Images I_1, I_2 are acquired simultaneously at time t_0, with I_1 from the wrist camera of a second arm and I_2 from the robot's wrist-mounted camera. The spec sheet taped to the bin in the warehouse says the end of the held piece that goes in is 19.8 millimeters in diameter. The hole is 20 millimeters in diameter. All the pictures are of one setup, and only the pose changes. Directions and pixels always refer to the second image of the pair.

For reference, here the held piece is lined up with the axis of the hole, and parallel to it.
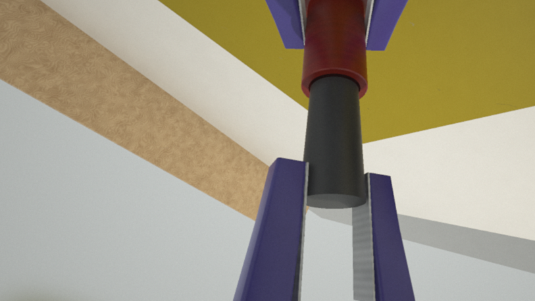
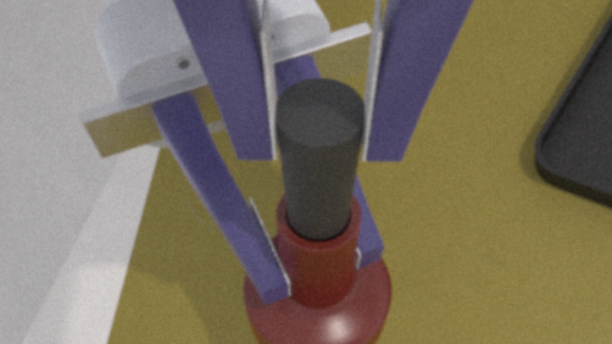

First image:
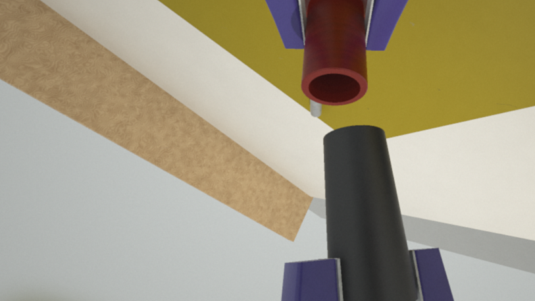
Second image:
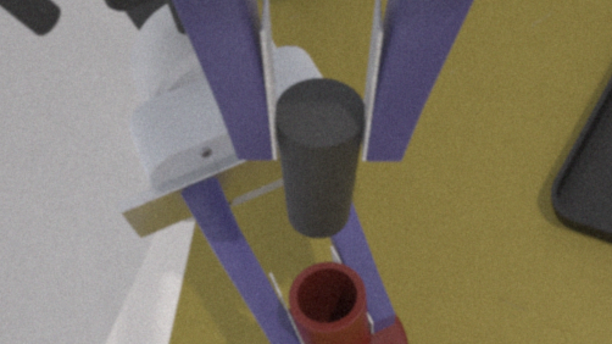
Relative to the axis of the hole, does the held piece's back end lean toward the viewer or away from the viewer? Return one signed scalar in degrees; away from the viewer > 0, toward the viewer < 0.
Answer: -2
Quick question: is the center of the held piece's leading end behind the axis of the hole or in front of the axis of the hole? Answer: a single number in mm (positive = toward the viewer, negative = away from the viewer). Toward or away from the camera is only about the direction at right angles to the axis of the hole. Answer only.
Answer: -14.6

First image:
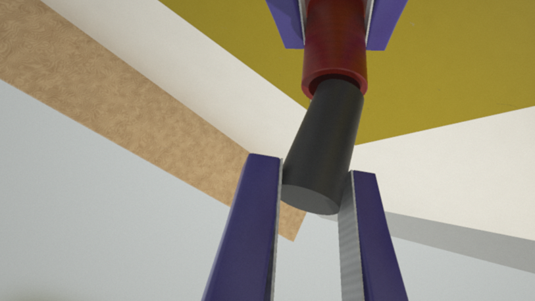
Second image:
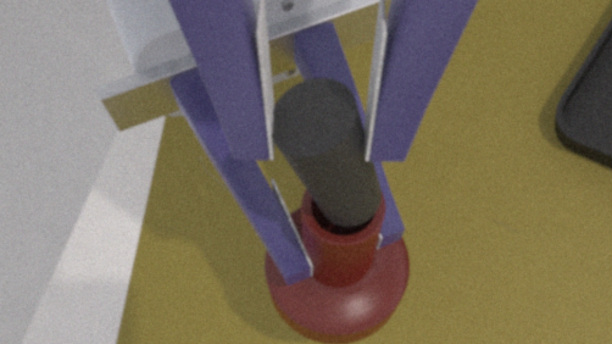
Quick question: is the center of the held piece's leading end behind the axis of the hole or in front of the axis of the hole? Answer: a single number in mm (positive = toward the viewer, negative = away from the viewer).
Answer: -1.2
